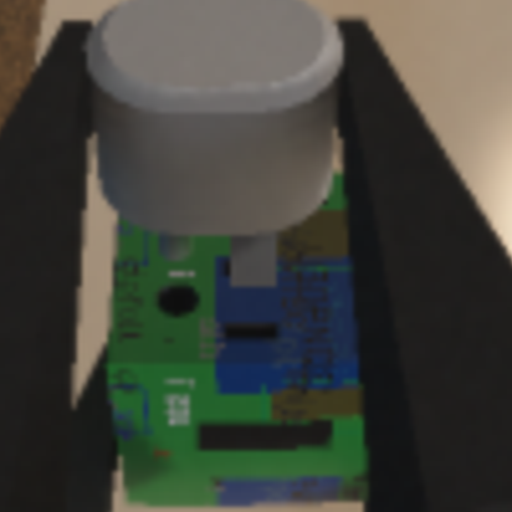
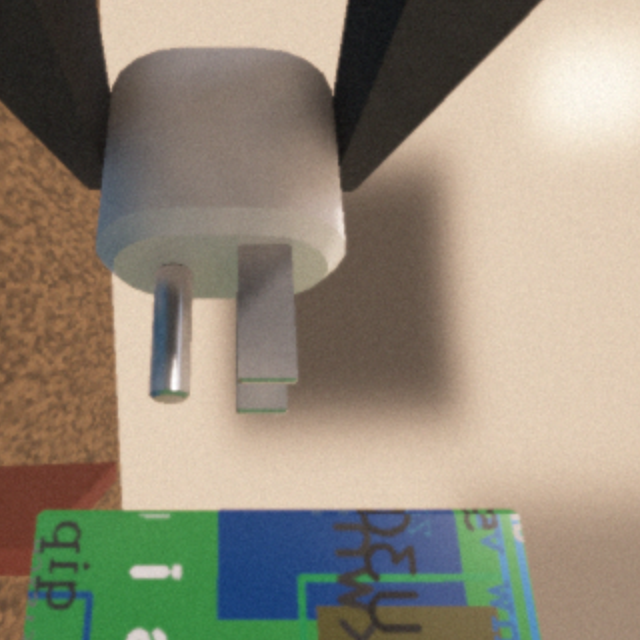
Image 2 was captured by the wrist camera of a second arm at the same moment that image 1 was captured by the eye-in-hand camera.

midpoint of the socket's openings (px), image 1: [216, 299]
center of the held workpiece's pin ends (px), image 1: [215, 250]
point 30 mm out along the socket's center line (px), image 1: [215, 182]
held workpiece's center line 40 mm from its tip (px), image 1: [214, 65]
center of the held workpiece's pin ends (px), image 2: [220, 399]
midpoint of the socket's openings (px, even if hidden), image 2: [219, 524]
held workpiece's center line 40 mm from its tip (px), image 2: [221, 122]
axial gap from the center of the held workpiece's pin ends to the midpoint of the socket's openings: 13.5 mm
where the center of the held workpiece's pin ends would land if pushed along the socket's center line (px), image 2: [219, 524]
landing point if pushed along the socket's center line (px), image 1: [216, 299]
